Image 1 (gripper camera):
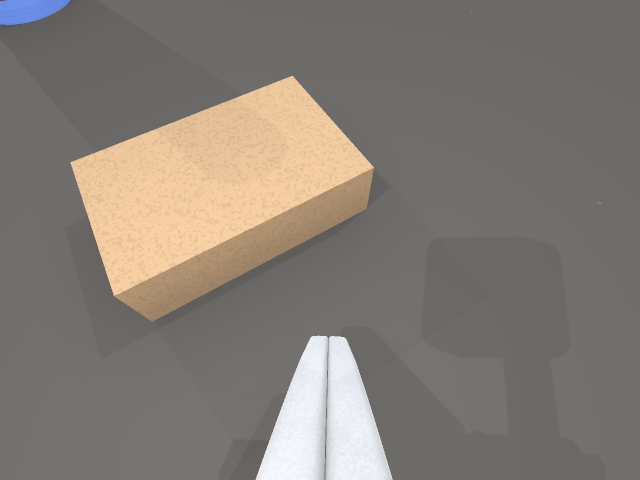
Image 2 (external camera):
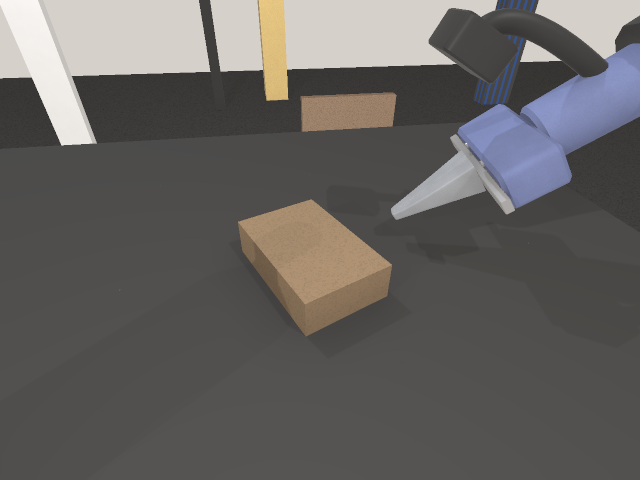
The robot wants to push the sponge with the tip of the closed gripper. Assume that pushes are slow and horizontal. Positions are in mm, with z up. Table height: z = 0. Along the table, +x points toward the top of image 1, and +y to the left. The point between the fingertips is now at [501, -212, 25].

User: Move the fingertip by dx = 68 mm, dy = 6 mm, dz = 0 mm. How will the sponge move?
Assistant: It slides, and turns counterclockwise by about 15° (seen from above).

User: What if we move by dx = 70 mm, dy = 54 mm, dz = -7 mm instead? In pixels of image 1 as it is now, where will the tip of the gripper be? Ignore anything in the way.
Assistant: [202, 182]

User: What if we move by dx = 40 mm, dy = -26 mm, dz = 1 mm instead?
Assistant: [397, 232]
